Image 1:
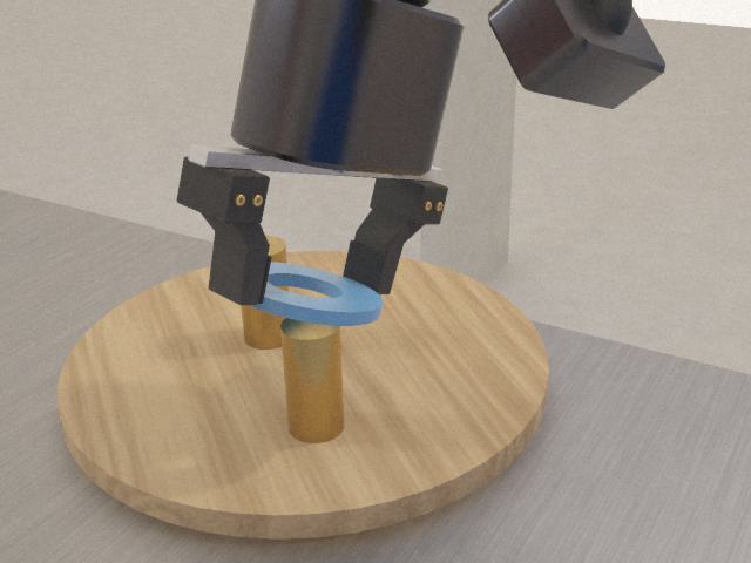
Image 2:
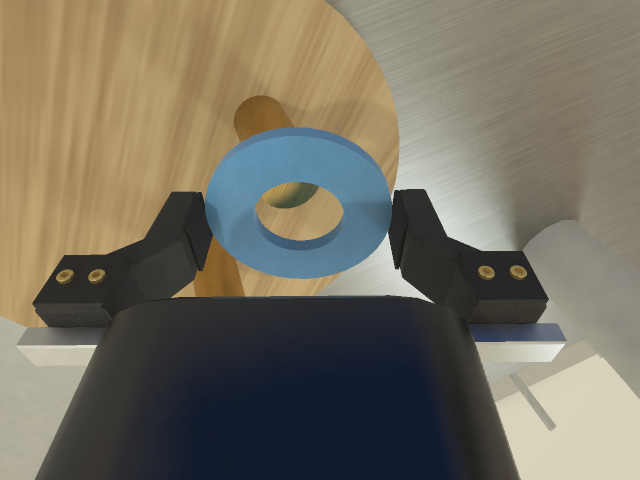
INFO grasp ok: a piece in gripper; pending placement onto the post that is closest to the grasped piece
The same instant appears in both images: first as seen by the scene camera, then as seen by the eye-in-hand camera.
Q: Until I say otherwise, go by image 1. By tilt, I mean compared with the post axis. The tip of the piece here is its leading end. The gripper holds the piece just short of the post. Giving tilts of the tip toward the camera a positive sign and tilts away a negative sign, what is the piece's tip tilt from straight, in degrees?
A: +12°
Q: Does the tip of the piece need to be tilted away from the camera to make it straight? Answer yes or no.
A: yes
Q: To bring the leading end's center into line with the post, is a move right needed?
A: yes
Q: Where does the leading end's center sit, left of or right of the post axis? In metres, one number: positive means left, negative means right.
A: 0.0027
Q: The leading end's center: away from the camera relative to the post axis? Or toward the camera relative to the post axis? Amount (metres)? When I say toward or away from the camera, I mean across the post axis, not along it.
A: 0.0030 m away
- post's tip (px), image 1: (310, 324)
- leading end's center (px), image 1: (302, 298)
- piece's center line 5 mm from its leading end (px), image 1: (304, 286)
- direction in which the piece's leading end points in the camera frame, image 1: [-0.21, 0.95, 0.23]
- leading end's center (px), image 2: (299, 208)
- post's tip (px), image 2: (290, 183)
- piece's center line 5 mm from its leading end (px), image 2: (299, 218)
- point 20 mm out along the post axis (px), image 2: (307, 216)
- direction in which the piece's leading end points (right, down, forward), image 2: [0.00, -0.69, 0.73]
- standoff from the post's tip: 0.0107 m
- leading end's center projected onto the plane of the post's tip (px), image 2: (291, 191)
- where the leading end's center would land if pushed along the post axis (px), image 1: (303, 321)
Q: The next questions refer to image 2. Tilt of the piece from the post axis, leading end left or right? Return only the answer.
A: right
